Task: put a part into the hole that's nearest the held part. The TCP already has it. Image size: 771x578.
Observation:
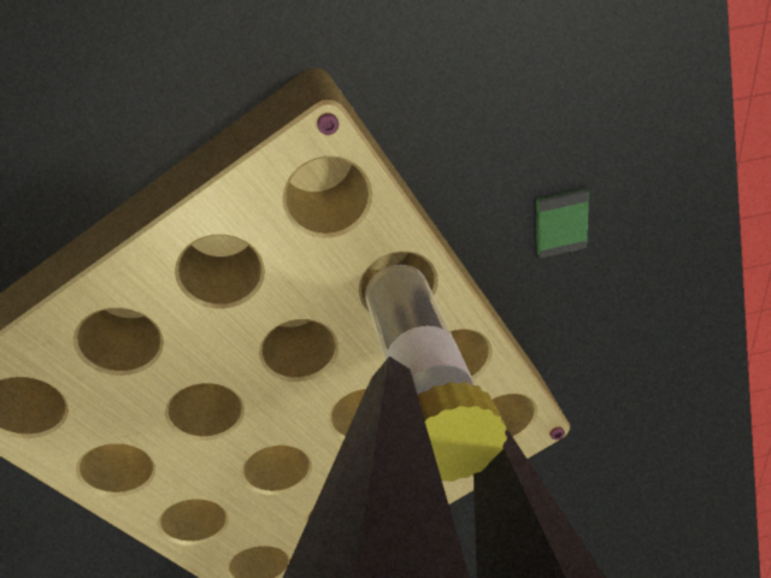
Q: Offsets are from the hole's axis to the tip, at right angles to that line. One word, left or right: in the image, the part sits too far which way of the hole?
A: left

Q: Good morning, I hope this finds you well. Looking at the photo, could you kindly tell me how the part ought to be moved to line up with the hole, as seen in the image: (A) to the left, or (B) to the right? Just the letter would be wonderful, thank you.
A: B
